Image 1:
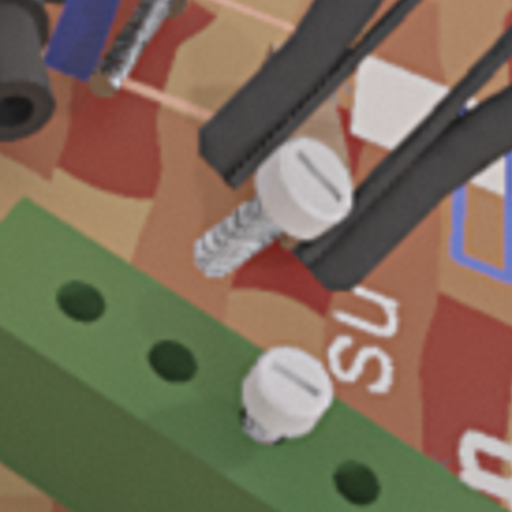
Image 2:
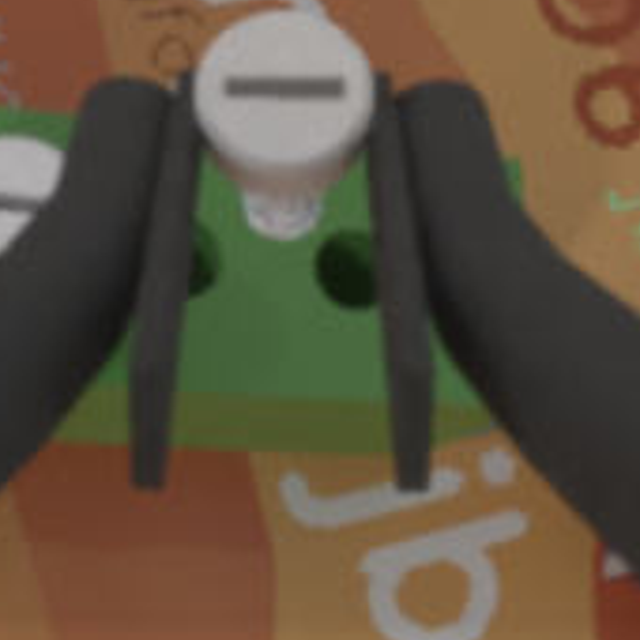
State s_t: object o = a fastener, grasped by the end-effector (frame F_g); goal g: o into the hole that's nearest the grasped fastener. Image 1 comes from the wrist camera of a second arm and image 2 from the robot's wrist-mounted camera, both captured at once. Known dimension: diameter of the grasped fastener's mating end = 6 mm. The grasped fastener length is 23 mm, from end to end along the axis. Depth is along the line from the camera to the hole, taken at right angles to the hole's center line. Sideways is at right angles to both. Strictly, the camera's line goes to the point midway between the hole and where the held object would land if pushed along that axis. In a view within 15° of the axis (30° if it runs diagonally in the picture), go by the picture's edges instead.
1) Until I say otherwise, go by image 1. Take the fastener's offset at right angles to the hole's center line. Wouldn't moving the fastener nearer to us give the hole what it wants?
Yes

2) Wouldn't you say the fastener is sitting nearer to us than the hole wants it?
No

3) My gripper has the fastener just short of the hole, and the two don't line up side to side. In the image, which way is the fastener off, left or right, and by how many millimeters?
Left, 2.6 mm

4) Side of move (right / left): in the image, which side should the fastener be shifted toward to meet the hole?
Right

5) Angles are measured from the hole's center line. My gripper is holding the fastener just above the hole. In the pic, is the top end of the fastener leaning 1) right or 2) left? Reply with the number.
1

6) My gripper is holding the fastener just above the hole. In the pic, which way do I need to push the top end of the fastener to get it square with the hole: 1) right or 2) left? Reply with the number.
2

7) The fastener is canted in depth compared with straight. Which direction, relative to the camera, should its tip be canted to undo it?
Toward the camera

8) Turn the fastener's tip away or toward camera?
toward
